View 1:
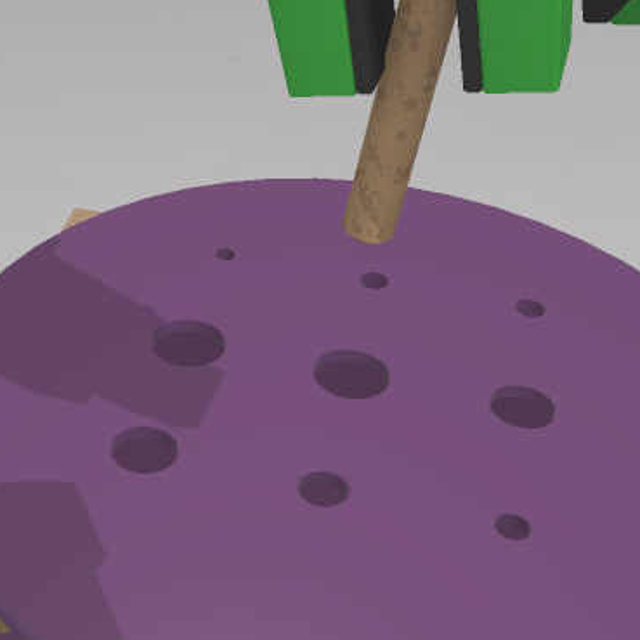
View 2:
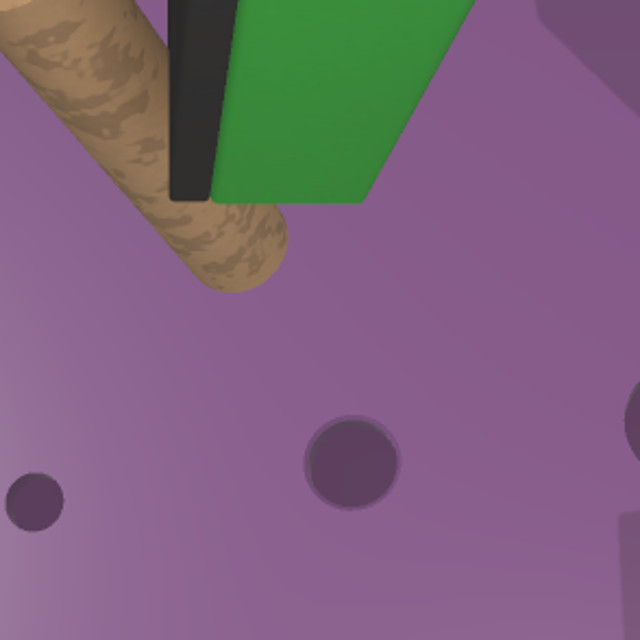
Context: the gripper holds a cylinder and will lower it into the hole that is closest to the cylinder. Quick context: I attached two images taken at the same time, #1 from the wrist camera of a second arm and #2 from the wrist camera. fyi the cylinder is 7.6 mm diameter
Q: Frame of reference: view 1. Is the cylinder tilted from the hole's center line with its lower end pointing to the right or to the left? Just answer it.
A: left

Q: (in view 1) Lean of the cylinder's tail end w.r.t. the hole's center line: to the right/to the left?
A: right

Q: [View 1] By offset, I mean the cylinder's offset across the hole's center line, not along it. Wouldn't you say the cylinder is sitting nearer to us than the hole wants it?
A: Yes

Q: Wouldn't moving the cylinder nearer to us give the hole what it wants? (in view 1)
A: No

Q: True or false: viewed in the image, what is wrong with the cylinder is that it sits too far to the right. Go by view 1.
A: True

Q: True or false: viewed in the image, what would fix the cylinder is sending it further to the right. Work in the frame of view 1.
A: False

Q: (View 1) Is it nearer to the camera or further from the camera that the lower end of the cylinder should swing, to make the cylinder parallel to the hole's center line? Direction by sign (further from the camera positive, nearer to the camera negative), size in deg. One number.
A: -3

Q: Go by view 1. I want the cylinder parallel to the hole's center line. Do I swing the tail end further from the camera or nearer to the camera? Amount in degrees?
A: further, 3 degrees

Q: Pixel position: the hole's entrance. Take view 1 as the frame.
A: (323, 487)

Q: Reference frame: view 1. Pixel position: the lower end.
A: (367, 231)

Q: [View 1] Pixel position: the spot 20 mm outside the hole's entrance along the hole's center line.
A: (334, 397)

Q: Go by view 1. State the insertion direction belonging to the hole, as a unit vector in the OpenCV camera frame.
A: [-0.02, 0.84, 0.55]

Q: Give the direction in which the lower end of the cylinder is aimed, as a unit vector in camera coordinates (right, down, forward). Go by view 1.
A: [-0.12, 0.79, 0.60]

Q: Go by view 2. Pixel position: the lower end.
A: (239, 245)

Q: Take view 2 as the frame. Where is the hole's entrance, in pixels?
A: (352, 462)

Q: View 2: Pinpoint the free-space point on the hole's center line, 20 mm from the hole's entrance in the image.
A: (328, 412)

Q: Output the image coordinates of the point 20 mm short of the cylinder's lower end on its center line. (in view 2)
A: (154, 136)

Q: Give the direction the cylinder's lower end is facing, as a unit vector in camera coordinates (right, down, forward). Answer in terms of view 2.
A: [0.33, 0.23, 0.92]

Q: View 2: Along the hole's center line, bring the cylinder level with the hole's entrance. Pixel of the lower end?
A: (328, 426)

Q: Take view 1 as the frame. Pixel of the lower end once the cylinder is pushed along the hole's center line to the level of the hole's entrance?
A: (330, 504)

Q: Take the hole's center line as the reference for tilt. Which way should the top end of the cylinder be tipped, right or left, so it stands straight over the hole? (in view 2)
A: It should be tipped right.
